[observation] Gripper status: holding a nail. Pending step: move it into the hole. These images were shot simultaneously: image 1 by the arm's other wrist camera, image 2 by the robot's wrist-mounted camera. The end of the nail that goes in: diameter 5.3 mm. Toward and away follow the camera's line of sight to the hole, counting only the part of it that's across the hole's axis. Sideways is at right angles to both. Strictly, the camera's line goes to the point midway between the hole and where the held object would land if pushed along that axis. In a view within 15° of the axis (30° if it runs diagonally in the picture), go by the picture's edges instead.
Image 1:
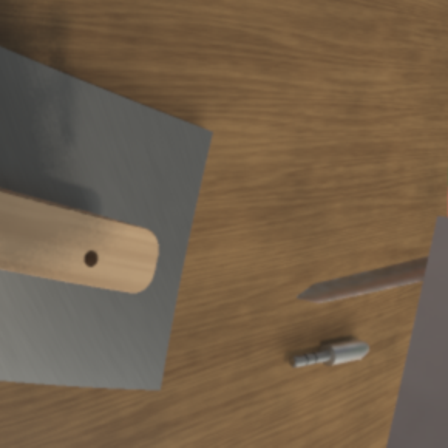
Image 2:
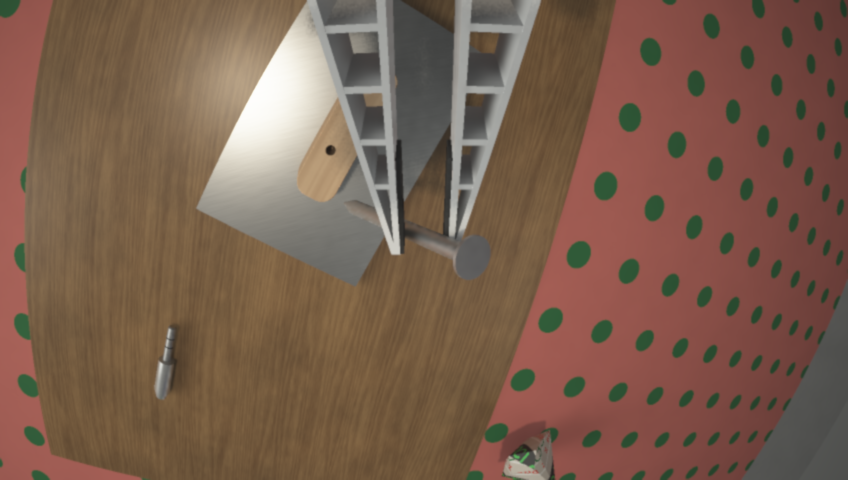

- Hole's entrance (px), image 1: (91, 258)
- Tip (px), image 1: (297, 297)
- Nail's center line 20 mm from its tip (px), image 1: (349, 286)
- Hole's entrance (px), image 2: (330, 150)
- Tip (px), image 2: (344, 203)
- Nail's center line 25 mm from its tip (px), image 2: (376, 216)
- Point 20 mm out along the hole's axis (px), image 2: (332, 154)
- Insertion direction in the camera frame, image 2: [-0.23, -0.29, 0.93]
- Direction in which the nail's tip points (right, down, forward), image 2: [-0.57, -0.25, 0.78]
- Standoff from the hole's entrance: 85.9 mm
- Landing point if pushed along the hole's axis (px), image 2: (333, 170)
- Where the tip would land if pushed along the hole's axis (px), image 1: (116, 243)
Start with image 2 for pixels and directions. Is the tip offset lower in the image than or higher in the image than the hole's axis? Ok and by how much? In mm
Lower, 11.3 mm
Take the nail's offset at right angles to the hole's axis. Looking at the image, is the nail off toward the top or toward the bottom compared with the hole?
It's off toward the bottom of the image.
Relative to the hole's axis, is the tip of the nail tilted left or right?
Left
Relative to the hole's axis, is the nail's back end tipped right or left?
Right
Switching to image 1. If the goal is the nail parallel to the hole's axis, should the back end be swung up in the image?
No
